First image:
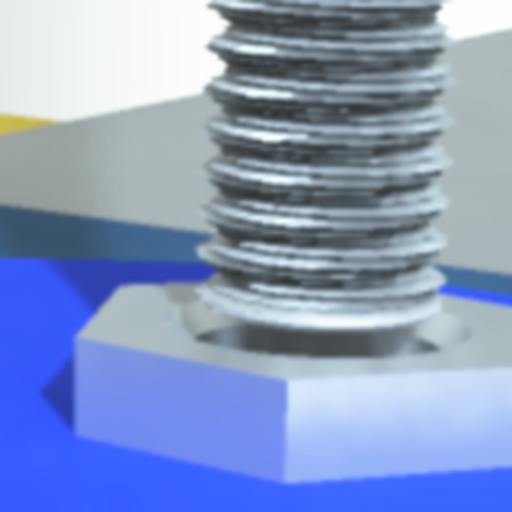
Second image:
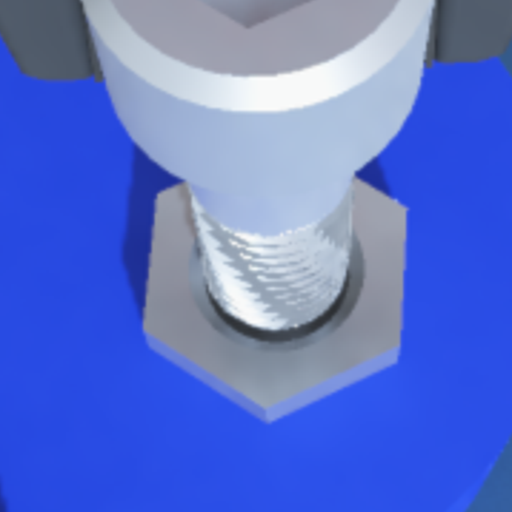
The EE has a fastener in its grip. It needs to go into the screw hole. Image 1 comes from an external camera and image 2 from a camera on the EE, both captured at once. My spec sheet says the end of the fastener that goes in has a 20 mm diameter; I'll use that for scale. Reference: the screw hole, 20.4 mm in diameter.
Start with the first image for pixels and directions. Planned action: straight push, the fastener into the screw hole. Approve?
Yes. It's lined up and straight, so slide it straight in.

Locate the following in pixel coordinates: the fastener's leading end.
(319, 307)

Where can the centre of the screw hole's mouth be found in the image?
(318, 324)

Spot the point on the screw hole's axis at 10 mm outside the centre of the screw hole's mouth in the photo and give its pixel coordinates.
(323, 198)

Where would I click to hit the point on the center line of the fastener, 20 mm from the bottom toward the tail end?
(329, 51)

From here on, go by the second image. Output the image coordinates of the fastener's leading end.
(276, 264)

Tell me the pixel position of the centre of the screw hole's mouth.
(276, 268)

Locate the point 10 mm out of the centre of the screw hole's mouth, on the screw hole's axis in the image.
(274, 240)

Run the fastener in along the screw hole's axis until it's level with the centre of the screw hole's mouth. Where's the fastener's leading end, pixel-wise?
(276, 268)

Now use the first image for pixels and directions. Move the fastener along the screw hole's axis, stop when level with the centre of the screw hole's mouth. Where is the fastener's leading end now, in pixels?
(319, 324)

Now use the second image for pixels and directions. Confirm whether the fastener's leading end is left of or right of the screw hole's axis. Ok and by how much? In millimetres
Right, 0.1 mm
